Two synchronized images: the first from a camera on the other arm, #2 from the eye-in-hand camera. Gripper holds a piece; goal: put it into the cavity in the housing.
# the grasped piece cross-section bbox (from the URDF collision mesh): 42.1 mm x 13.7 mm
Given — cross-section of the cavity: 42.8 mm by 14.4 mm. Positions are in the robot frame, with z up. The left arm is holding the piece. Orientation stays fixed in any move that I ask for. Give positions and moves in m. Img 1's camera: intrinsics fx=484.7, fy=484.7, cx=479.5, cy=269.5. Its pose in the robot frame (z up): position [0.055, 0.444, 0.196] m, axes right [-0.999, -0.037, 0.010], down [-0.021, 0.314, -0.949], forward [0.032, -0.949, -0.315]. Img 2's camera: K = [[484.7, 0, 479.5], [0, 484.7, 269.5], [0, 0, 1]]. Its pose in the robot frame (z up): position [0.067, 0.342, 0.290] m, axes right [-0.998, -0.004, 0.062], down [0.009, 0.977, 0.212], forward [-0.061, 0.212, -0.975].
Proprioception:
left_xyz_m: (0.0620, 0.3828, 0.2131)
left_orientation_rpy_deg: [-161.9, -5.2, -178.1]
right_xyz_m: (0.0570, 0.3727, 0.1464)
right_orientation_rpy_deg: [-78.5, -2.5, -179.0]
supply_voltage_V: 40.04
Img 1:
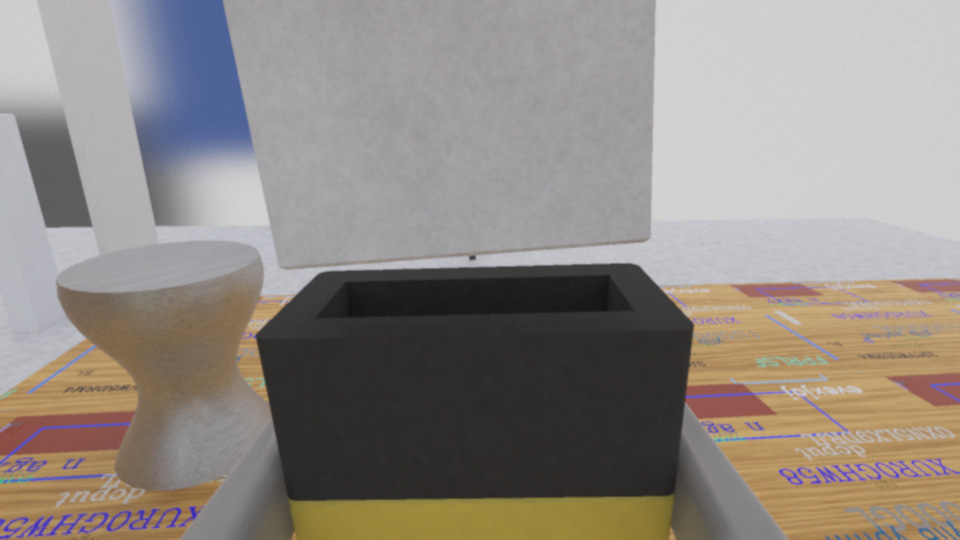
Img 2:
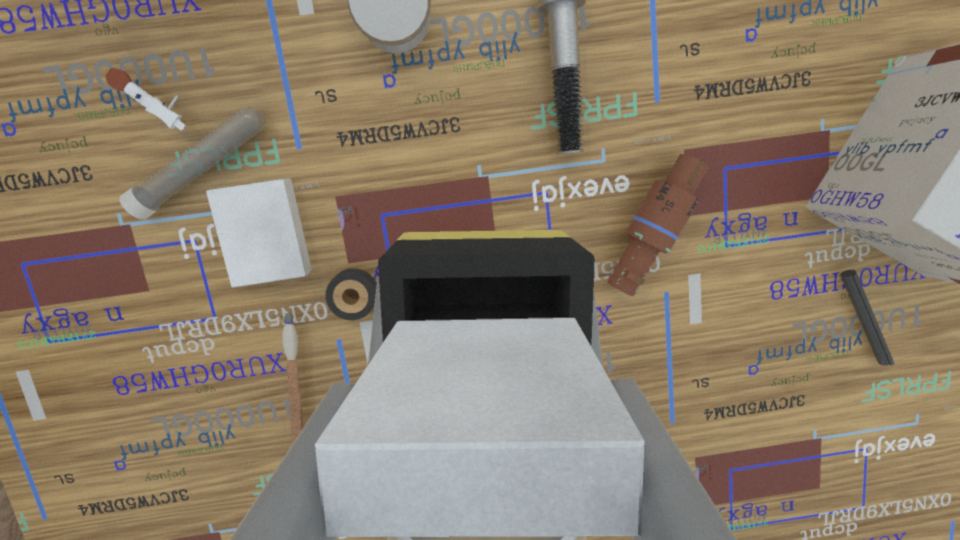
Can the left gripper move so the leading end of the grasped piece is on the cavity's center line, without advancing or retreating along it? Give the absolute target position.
(0.0615, 0.3752, 0.2132)

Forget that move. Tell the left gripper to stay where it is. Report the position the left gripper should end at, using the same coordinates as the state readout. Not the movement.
(0.0620, 0.3828, 0.2131)

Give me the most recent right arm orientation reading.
[-78.5, -2.5, -179.0]
